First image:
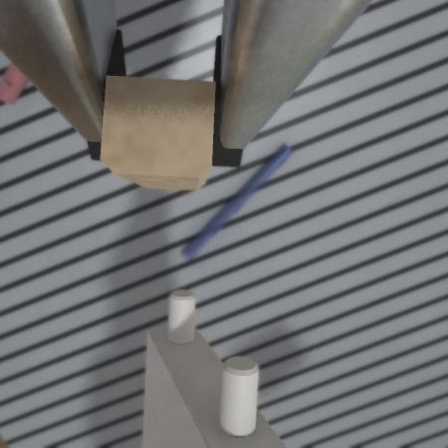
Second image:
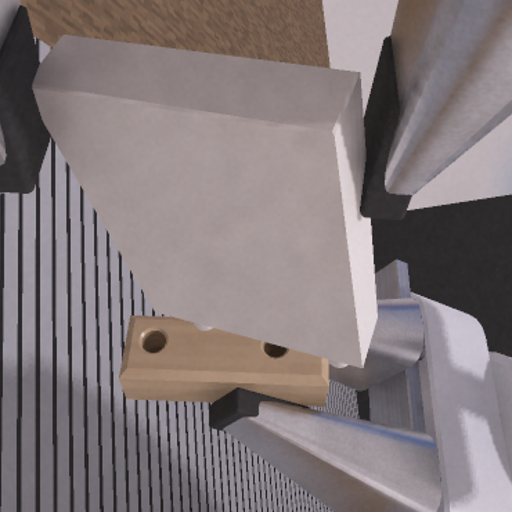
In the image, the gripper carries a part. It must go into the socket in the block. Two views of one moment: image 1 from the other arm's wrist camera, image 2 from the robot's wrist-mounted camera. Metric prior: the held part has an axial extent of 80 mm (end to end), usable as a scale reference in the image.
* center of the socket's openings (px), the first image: (162, 184)
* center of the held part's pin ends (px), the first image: (207, 322)
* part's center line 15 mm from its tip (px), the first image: (203, 397)
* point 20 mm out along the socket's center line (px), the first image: (157, 273)
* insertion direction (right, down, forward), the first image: [0.05, -0.99, 0.12]
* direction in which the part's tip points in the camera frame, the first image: [0.05, -1.00, -0.05]
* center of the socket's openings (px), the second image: (214, 342)
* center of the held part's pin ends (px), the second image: (270, 337)
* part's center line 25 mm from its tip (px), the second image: (252, 281)
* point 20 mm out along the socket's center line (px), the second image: (211, 306)
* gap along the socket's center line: 26.8 mm
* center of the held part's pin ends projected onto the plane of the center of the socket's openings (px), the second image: (268, 384)
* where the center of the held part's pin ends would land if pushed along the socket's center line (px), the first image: (213, 183)

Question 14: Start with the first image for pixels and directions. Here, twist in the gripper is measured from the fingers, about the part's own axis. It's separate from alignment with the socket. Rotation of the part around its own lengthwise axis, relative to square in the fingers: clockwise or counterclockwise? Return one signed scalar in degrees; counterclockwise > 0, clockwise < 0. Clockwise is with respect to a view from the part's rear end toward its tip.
-18

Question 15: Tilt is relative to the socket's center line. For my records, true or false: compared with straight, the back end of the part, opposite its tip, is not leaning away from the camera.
False

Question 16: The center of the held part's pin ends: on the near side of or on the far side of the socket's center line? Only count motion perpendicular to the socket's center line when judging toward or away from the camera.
near side

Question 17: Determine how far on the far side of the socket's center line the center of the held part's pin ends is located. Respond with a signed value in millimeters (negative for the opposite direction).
-15.3

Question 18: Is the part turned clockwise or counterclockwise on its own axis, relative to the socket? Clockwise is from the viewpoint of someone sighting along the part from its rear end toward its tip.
clockwise

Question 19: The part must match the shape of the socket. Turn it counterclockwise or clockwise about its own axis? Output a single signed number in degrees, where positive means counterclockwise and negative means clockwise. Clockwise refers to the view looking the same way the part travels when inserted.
18

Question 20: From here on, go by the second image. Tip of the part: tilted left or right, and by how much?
Right by 10°

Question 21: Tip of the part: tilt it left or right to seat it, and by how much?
Left by 10°
